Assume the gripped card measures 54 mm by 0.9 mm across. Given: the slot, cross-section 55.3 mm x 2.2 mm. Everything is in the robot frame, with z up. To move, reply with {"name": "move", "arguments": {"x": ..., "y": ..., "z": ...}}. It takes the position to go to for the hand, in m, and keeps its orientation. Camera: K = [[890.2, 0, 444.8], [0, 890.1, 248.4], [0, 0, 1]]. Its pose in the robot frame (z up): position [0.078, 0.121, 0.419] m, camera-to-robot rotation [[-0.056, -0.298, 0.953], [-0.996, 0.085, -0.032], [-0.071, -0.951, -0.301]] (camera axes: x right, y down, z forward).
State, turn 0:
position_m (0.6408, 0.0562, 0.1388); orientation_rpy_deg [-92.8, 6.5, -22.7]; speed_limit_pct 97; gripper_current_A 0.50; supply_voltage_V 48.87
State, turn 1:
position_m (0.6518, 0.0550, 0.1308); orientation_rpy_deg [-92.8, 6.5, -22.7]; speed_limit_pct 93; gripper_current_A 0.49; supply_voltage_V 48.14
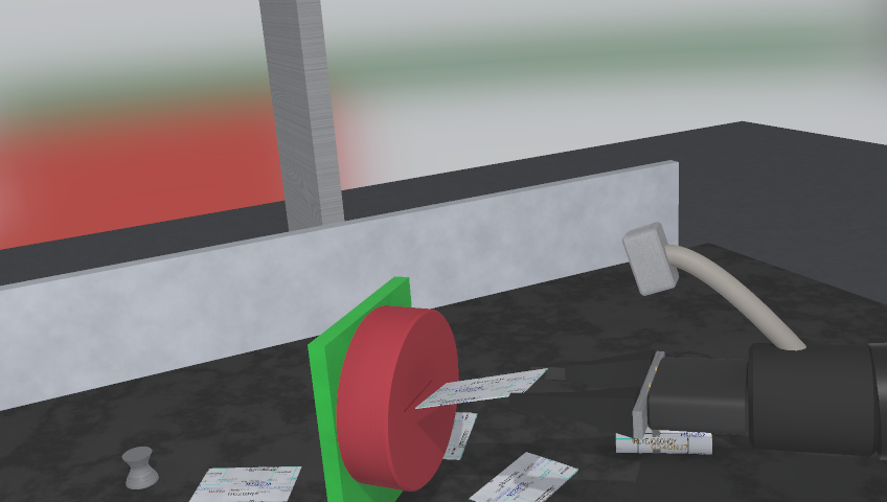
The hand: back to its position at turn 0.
{"name": "move", "arguments": {"x": 0.6408, "y": 0.0562, "z": 0.1388}}

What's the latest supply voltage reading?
48.14 V

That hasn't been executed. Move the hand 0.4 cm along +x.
{"name": "move", "arguments": {"x": 0.6558, "y": 0.0550, "z": 0.1308}}
